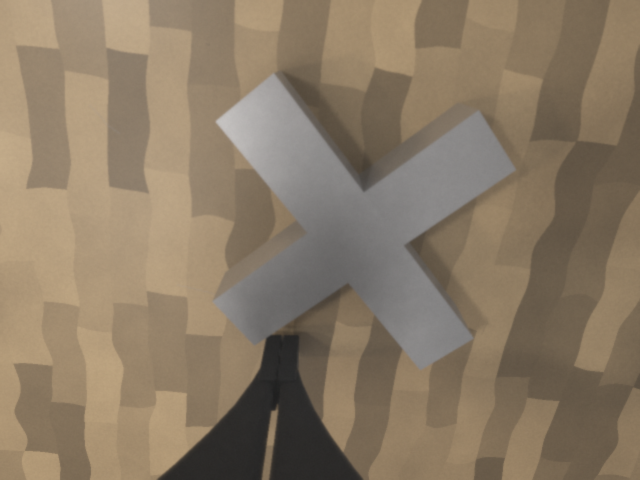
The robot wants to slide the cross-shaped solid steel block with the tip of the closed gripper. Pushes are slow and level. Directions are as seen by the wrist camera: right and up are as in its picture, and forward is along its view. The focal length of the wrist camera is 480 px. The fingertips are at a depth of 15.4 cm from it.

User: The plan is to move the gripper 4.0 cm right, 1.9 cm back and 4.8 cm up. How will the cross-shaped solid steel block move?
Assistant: It slides, and turns counterclockwise by about 30° (seen from above).
